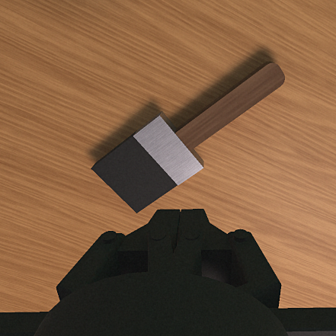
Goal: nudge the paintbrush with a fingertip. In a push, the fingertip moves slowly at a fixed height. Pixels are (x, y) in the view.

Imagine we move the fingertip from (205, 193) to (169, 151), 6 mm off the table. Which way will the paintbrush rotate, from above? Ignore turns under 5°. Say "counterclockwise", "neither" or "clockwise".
clockwise
